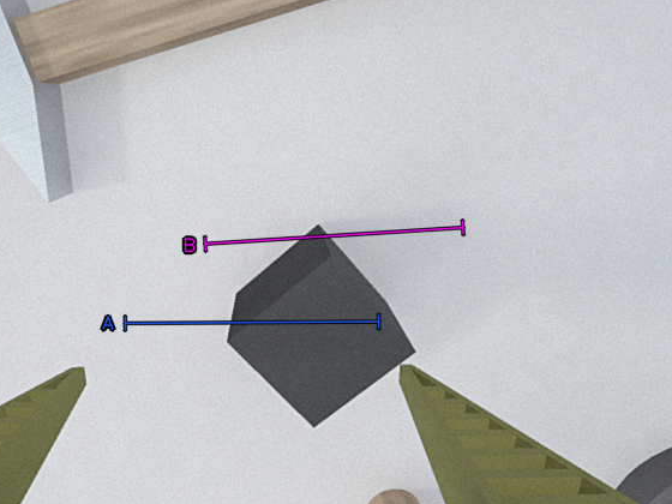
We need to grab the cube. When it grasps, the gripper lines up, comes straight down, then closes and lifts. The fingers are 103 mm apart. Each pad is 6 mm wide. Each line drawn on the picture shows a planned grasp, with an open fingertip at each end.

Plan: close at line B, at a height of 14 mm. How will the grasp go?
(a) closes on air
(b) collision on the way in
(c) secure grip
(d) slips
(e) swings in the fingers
d
